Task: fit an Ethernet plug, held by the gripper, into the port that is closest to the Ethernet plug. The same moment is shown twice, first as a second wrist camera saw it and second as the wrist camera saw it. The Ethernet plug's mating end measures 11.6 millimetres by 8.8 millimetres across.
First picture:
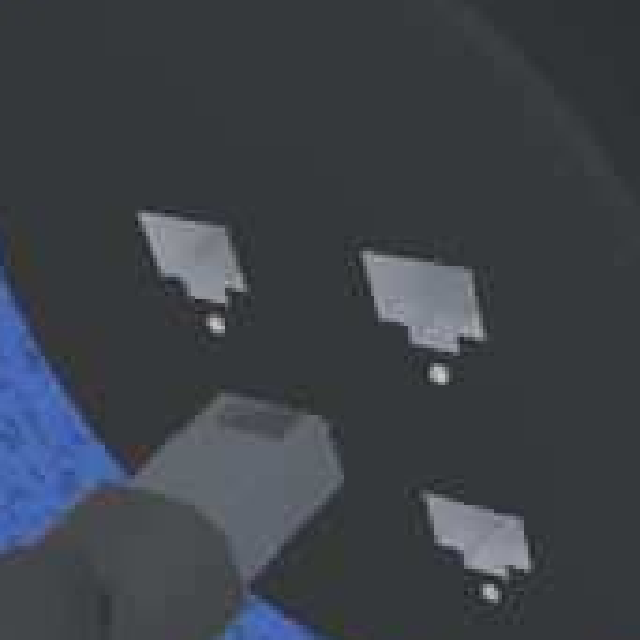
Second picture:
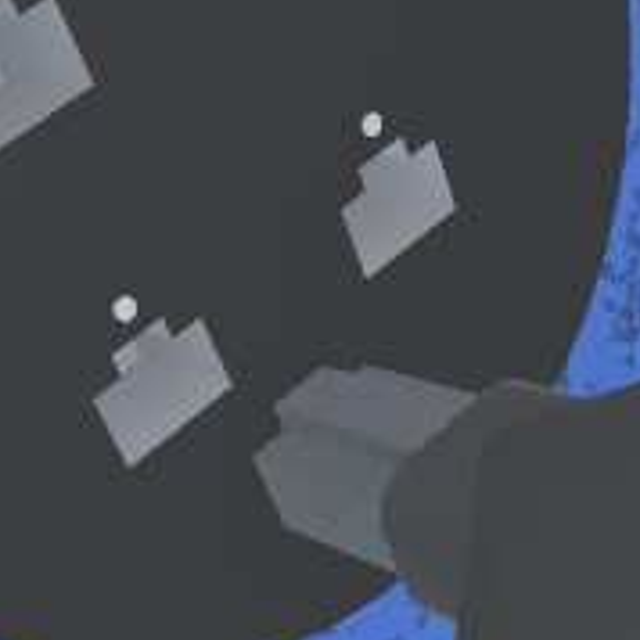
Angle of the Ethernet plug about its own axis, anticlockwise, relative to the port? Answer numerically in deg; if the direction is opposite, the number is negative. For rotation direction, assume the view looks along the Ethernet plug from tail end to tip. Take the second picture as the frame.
0
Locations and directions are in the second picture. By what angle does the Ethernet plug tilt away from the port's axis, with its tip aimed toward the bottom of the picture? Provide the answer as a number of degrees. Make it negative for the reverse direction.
0
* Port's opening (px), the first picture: (422, 295)
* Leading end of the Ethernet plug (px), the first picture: (284, 434)
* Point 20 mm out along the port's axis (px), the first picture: (293, 423)
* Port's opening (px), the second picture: (164, 392)
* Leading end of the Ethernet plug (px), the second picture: (322, 444)
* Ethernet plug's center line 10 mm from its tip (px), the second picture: (415, 476)
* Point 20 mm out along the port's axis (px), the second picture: (311, 444)
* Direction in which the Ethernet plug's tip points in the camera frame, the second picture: [-0.56, -0.27, 0.78]
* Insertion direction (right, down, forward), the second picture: [-0.56, -0.28, 0.78]
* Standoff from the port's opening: 21 mm
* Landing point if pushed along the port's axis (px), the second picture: (164, 389)
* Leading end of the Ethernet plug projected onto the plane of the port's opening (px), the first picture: (422, 297)
